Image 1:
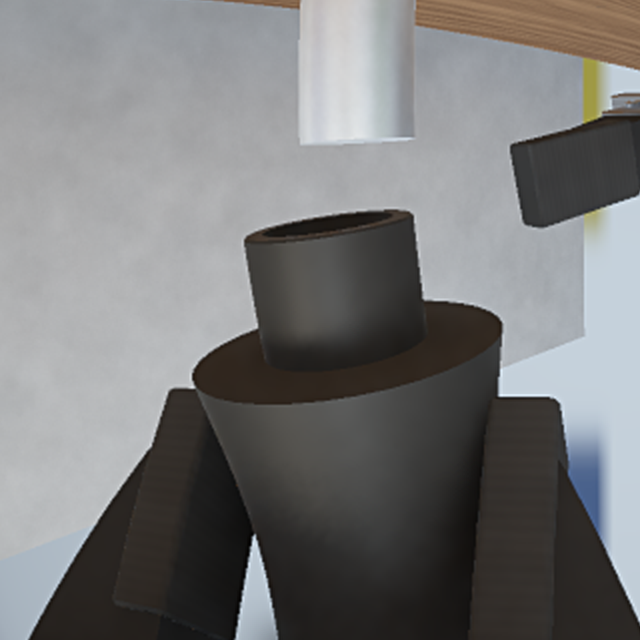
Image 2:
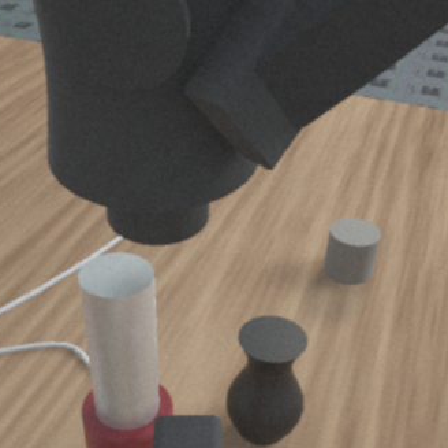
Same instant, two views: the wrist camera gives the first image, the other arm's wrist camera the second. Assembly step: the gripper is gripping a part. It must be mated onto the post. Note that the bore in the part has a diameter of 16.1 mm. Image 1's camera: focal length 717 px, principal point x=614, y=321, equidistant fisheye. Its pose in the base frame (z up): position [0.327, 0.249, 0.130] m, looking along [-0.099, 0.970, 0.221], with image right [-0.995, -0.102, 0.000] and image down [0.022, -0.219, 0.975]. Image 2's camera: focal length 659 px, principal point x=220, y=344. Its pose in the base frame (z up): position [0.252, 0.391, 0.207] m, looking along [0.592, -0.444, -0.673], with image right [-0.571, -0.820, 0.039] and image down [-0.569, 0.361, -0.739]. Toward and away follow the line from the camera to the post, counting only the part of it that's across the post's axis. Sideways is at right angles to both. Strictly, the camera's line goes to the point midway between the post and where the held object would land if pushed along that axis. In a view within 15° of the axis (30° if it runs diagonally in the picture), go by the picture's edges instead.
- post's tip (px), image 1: x=357, y=141
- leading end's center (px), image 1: x=328, y=223
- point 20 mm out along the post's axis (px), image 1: x=363, y=290
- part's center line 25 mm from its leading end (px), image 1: x=359, y=418
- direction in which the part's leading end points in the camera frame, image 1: [-0.06, -0.96, -0.28]
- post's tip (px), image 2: x=116, y=274
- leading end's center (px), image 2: x=158, y=214
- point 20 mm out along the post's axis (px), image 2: x=109, y=185
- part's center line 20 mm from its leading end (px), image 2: x=153, y=122
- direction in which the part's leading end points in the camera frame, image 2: [-0.03, 0.68, 0.73]
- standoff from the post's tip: 10.0 mm
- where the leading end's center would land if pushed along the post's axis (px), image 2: x=159, y=255
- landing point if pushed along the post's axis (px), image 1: x=325, y=139
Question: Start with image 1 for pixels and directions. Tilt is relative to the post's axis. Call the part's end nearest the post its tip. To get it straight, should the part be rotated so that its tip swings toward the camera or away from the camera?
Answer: Away from the camera
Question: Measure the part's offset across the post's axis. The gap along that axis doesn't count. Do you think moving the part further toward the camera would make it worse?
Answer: Yes
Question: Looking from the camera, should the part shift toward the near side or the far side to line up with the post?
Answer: Far side
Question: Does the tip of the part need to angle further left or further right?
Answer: Further right
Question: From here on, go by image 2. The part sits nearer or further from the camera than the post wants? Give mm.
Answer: Further, 6.1 mm.
